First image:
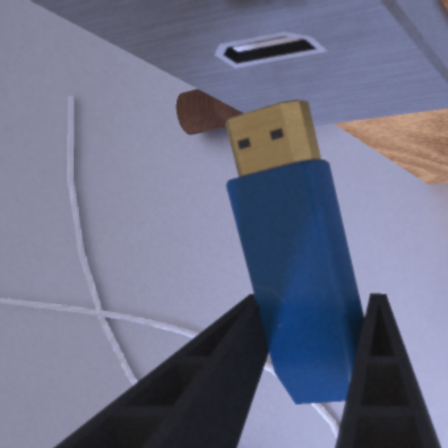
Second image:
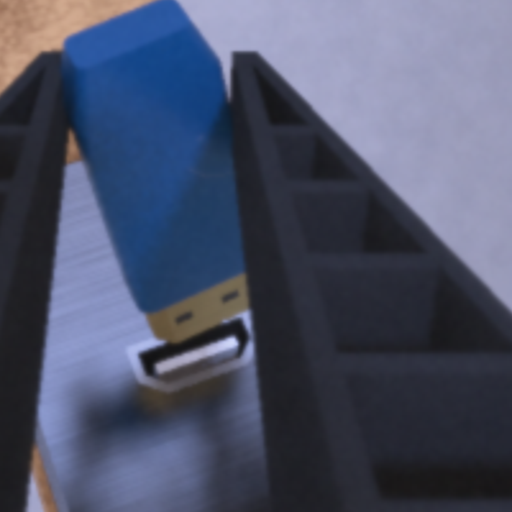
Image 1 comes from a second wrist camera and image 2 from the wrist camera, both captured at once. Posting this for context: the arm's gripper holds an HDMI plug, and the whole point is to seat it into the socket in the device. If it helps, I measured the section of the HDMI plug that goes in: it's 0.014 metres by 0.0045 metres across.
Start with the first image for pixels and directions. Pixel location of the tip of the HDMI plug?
(262, 111)
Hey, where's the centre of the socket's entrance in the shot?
(265, 49)
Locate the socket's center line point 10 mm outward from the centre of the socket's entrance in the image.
(265, 114)
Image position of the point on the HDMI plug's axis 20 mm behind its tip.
(293, 239)
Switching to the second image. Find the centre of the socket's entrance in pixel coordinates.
(197, 352)
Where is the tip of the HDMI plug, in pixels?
(205, 314)
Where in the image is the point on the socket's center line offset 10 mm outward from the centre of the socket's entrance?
(199, 319)
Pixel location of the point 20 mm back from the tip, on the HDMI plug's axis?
(176, 209)
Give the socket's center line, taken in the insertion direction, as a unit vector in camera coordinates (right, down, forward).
[0.00, 0.60, 0.80]
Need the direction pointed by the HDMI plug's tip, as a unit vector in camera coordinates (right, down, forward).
[0.20, 0.73, 0.66]
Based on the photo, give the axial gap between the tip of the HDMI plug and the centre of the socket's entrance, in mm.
9
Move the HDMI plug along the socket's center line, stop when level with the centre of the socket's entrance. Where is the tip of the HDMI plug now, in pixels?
(203, 344)
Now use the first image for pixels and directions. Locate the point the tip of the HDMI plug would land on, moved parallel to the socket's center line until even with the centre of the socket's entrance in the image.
(262, 52)
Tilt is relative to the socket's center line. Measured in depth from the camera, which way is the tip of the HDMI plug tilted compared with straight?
Toward the camera
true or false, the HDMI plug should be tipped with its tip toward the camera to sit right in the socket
false
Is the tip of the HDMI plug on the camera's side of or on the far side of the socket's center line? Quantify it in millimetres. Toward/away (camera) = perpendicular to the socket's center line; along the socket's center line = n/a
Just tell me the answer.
1 mm to the far side
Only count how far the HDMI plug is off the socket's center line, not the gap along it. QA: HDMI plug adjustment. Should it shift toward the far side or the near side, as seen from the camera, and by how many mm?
Near side, 1 mm
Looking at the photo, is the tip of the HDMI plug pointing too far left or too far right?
It's pointing too far left.
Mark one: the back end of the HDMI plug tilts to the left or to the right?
right
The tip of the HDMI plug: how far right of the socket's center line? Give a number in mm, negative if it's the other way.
-1
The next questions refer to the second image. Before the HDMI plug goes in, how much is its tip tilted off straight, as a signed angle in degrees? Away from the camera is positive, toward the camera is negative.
-10°
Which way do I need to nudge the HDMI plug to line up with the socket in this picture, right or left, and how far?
Left, 1 mm
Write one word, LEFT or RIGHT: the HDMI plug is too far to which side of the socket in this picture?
RIGHT
